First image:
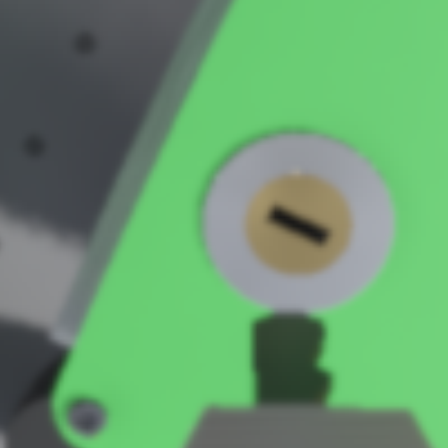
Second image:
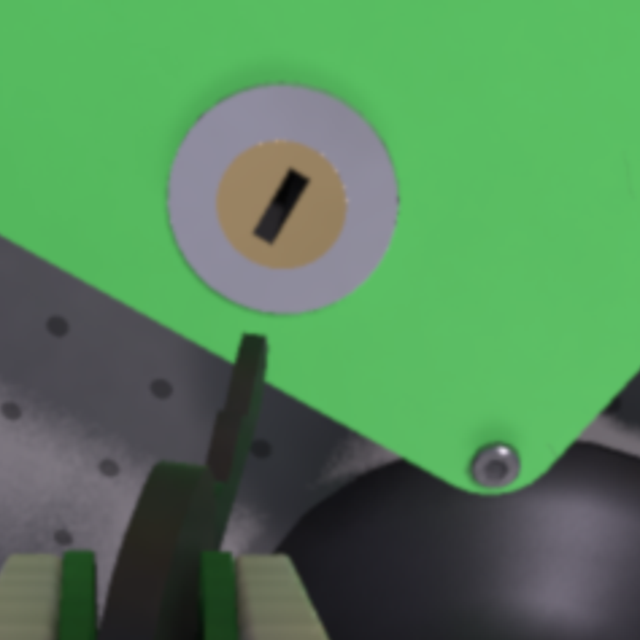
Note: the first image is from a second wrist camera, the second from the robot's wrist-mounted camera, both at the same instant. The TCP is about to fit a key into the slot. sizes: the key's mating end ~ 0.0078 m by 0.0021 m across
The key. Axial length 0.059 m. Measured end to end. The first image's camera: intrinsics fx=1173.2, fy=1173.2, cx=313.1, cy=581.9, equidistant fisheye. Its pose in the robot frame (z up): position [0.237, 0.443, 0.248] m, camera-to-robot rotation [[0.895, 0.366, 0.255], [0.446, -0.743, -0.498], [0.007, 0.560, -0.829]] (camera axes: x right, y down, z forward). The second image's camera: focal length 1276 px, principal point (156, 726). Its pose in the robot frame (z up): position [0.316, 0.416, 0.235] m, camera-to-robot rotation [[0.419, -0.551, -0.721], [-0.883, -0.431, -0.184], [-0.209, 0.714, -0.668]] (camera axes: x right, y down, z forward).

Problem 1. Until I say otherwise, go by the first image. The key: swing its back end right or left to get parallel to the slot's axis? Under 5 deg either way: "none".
none
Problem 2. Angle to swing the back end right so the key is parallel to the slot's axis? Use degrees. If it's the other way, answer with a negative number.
-3
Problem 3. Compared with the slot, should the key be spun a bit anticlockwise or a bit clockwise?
clockwise
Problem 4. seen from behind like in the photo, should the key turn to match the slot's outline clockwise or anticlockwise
clockwise
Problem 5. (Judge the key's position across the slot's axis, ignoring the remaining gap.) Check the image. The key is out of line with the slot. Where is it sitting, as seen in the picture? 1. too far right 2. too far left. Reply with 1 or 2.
2
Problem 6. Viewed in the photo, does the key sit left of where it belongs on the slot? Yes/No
Yes
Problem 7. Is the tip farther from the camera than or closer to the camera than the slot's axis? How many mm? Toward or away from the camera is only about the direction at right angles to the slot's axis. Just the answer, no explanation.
farther, 2.0 mm
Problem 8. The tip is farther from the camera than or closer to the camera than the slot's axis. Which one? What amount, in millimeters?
farther, 2.0 mm
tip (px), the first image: (287, 319)
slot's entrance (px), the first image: (298, 225)
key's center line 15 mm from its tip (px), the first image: (294, 377)
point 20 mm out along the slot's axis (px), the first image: (297, 276)
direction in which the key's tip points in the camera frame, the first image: [-0.06, -0.57, 0.82]
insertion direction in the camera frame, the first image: [-0.01, -0.56, 0.83]
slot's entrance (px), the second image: (280, 207)
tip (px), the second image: (256, 357)
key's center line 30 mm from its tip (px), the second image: (197, 547)
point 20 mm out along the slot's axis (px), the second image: (250, 299)
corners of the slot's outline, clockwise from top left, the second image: (289, 166), (311, 179), (272, 245), (251, 233)
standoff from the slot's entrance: 28.4 mm
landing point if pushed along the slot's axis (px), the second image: (298, 218)
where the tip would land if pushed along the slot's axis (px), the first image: (290, 239)
